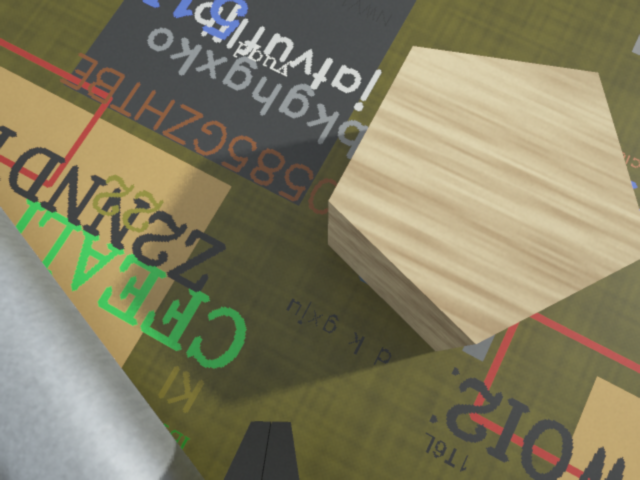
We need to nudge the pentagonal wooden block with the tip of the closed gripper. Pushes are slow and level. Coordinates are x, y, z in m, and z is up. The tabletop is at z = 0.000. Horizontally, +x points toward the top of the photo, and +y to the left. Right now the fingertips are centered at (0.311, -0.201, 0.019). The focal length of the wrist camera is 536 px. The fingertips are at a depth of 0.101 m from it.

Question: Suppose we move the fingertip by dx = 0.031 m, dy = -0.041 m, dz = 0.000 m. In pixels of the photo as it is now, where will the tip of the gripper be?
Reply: (476, 271)

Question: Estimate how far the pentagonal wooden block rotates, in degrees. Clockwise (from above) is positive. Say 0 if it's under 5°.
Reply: -19

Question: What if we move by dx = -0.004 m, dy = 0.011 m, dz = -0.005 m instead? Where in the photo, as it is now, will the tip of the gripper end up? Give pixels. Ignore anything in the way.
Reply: (216, 454)
